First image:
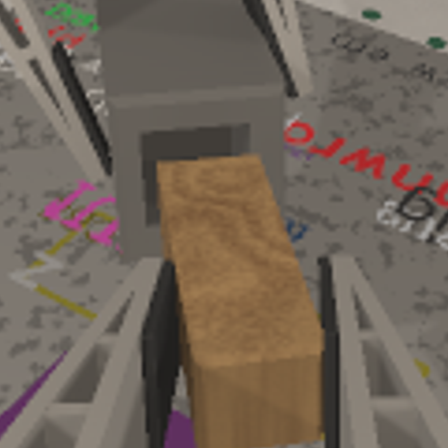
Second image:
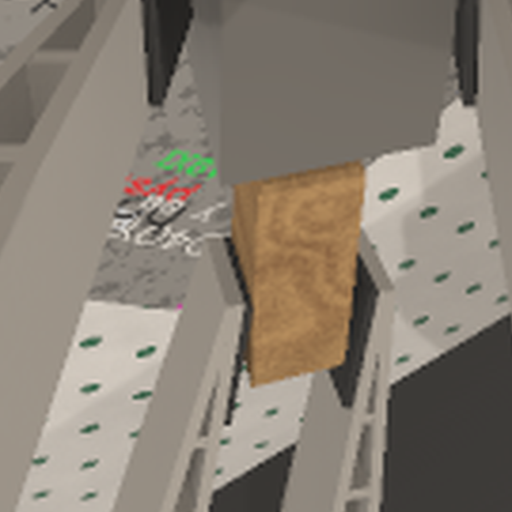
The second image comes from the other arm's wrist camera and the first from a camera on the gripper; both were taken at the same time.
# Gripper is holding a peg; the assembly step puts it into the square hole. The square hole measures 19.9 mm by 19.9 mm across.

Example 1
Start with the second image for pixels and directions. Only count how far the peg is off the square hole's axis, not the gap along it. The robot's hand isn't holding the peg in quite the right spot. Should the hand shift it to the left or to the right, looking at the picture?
It should shift it to the left.
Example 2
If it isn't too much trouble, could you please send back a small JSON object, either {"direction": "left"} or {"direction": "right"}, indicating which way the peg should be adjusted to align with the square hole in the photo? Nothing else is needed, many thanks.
{"direction": "left"}
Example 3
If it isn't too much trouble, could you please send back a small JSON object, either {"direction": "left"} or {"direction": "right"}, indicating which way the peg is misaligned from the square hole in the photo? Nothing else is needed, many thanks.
{"direction": "right"}
